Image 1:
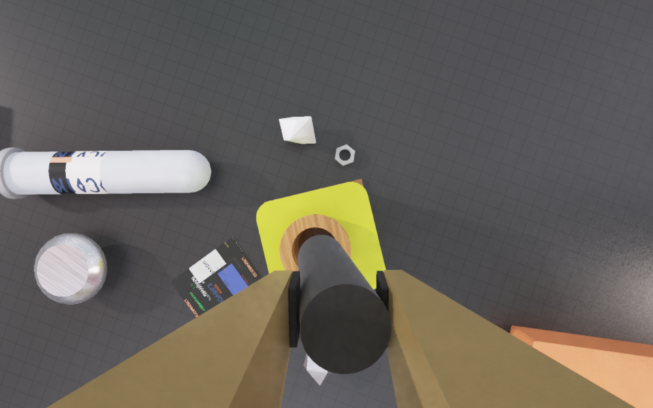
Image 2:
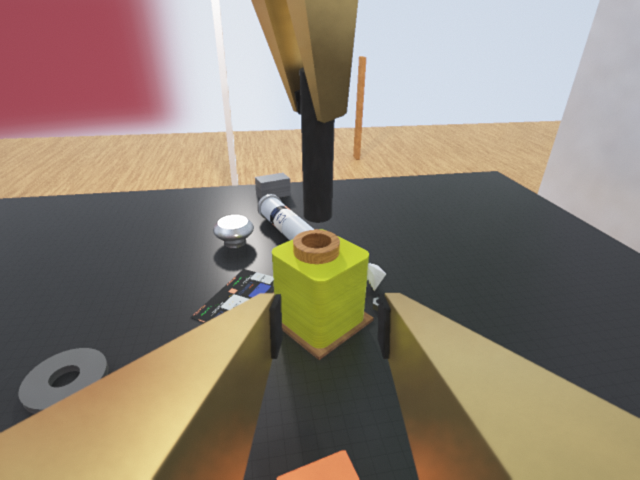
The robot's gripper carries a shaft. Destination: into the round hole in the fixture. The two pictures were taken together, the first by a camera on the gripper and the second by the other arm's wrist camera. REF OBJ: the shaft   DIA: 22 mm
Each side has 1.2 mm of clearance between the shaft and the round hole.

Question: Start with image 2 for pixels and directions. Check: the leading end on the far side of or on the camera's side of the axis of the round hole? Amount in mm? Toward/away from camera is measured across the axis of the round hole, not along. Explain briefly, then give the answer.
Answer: Leading end at (317,214), round hole at (316,240)
Gap along the axis ≈ 24.9 mm
Pushed straight in, it lands at (317,243)
Its miss has a component of 2.6 px towards the camera
Scale that way ≈ 0.63 px/mm
Offset = 2.6 / 0.63 = 4.1 mm
So: 4.1 mm to the camera's side

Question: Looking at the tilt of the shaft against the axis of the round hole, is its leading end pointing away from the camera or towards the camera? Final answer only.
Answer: away
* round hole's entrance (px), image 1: (315,250)
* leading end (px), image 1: (321,258)
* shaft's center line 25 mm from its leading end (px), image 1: (324,268)
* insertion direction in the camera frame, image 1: [0.02, 0.01, 1.00]
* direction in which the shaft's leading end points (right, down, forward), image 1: [-0.07, -0.05, 1.00]
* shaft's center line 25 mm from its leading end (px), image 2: (317,185)
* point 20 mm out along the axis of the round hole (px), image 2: (316,218)
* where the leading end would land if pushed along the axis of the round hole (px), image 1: (322,253)

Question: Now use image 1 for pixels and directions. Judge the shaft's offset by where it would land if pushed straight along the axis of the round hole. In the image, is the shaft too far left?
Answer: No

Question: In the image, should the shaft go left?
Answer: Yes

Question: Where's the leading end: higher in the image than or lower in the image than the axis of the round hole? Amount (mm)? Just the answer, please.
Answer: 1.3 mm lower

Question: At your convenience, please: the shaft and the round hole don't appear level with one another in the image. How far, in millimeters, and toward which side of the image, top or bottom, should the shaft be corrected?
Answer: Toward the top, 1.3 mm
